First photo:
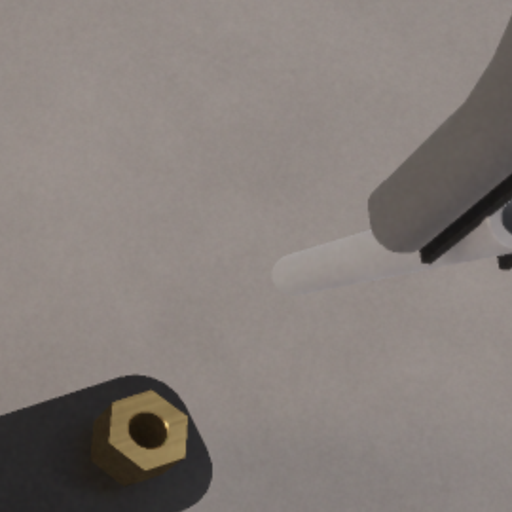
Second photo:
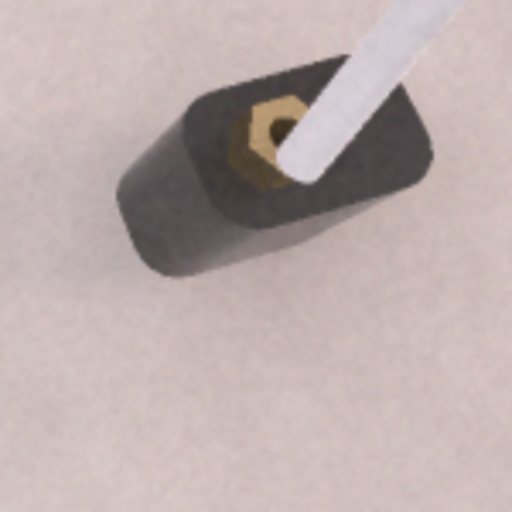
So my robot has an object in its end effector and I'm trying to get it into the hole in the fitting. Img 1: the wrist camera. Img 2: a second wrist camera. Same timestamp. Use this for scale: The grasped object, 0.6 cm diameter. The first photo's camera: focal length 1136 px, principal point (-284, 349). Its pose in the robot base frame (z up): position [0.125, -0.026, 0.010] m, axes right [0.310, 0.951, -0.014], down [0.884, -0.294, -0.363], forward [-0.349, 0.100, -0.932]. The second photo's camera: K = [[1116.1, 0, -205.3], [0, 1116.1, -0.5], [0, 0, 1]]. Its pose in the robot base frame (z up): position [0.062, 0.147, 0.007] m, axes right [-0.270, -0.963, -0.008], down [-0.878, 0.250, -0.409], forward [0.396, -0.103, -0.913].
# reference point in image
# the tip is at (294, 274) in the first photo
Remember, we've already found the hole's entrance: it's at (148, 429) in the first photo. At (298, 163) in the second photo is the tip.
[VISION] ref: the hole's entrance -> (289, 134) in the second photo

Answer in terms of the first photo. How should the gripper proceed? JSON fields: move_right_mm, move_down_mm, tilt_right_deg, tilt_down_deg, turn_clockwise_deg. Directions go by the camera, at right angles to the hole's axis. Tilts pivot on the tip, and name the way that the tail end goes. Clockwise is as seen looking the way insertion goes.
{"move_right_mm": -12.5, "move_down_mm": 13.9, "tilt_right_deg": 8, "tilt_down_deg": -20, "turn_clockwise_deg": 0}
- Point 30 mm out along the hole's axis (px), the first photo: (221, 365)
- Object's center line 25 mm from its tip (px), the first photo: (366, 256)
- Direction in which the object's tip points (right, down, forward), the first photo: [0.15, 0.02, 0.99]
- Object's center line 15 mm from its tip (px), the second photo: (354, 93)
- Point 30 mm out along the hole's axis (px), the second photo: (374, 70)
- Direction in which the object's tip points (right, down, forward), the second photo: [-0.15, 0.68, 0.72]
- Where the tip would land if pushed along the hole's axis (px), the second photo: (221, 215)
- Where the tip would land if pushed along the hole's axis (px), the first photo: (211, 350)
